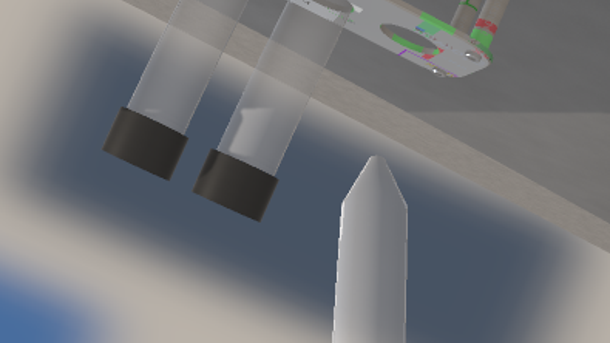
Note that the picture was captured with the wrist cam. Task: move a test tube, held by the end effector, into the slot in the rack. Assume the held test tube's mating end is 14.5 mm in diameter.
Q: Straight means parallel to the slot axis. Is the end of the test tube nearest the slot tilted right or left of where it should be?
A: left
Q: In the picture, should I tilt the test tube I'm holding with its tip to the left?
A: No
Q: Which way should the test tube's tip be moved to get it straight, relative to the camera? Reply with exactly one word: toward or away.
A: toward
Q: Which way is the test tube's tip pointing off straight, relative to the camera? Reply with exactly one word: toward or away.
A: away
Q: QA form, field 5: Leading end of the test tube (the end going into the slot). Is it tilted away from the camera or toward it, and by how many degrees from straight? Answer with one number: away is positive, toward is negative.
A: 31°
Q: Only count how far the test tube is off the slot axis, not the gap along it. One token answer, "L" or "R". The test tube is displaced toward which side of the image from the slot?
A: R
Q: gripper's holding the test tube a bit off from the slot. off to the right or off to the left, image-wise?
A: to the right
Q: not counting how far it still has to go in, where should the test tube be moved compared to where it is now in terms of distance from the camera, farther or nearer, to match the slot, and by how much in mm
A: farther, 5 mm
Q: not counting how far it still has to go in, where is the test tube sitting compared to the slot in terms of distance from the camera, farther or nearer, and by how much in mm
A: nearer, 5 mm
